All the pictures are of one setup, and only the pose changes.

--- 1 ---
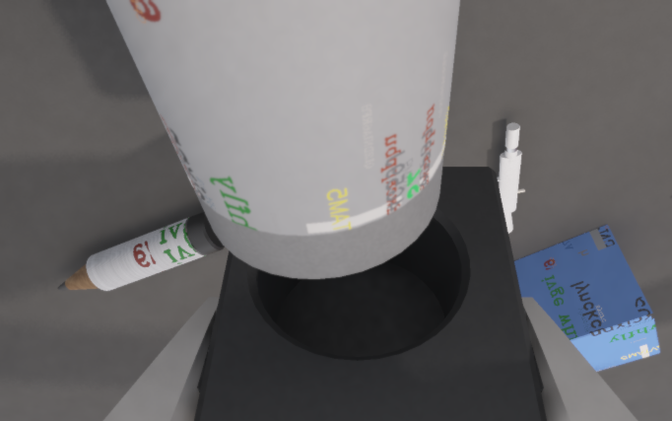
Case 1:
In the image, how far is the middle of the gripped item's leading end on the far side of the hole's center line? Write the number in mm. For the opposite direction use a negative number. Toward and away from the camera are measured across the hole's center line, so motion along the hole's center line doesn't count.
-2.7

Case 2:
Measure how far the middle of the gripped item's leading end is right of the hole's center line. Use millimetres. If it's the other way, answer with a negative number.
-7.2

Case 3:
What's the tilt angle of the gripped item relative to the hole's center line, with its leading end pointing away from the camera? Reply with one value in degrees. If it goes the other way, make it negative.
0

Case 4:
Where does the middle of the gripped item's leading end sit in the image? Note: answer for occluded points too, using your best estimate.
(324, 191)

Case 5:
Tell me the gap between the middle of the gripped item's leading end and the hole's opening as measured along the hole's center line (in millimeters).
28.4 mm

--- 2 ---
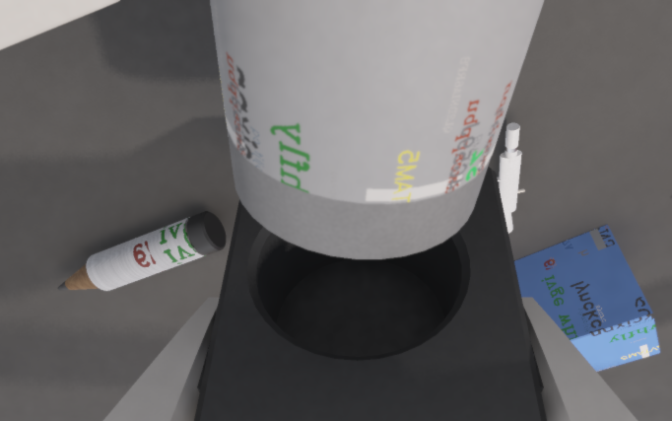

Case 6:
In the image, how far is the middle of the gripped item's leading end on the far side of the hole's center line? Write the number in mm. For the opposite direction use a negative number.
-4.2

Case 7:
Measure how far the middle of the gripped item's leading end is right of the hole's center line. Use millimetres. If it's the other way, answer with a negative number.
0.1

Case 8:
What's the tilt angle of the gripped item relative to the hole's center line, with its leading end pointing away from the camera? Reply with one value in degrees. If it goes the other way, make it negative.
-6

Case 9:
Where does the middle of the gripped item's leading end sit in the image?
(356, 180)

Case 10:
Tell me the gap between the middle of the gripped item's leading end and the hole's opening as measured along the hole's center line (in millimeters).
32.4 mm

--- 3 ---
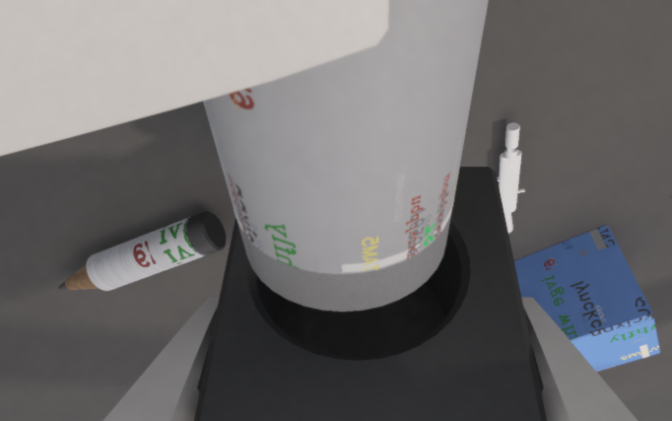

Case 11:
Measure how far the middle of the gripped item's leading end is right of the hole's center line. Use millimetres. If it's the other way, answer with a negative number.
-2.9

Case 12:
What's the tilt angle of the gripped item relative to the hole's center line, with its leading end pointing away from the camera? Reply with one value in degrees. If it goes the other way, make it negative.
-4

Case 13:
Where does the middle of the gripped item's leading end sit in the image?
(346, 237)

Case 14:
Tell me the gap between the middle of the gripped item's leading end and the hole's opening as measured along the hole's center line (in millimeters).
9.6 mm

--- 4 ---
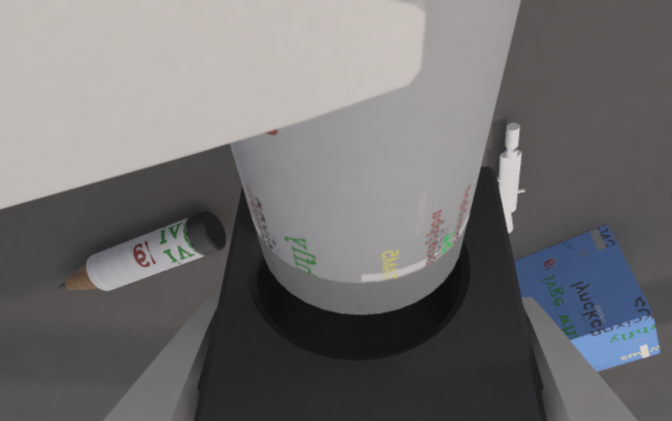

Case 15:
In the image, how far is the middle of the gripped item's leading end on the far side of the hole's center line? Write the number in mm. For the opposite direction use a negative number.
0.5

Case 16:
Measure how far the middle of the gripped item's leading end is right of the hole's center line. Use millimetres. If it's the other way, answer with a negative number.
0.9

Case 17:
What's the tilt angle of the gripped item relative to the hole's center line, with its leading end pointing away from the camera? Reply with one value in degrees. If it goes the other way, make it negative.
1

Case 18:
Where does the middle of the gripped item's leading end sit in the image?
(361, 233)

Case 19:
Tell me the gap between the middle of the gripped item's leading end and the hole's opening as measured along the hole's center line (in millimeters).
10.2 mm

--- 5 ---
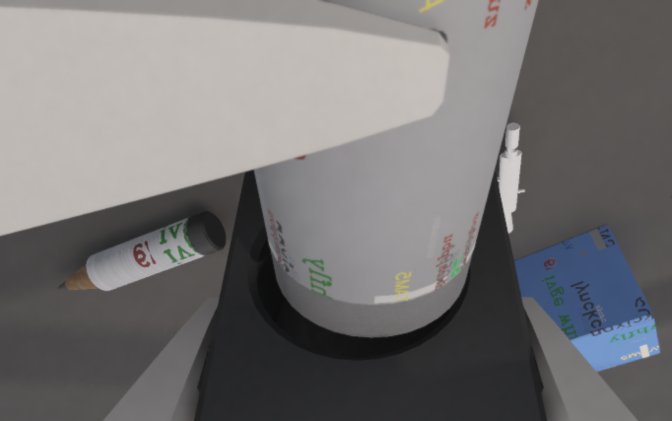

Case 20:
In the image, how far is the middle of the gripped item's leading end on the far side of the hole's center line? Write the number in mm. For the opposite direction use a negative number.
-2.2

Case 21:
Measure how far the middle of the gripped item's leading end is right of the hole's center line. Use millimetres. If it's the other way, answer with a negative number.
3.2

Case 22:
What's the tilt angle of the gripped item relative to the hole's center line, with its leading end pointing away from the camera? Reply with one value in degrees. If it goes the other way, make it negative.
-4

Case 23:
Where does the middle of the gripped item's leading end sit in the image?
(370, 262)

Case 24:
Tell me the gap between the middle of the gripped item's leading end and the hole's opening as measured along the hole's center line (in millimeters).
1.8 mm
